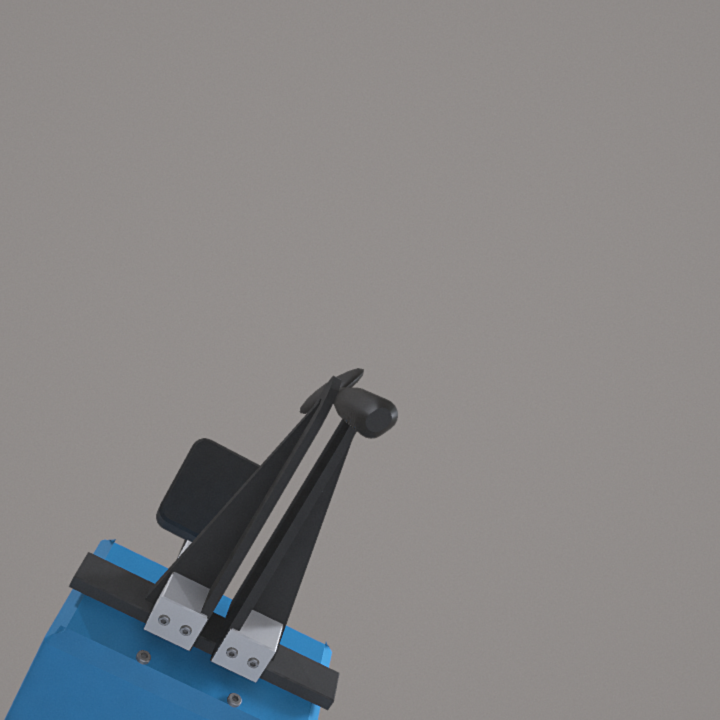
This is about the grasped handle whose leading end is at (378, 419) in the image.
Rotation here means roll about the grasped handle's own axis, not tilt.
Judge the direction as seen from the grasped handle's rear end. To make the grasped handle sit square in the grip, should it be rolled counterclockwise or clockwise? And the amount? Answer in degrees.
28.4° clockwise
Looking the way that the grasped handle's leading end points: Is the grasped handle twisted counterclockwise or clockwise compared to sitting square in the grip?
Counterclockwise
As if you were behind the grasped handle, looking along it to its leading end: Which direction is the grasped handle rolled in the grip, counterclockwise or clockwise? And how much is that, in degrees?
28.4° counterclockwise
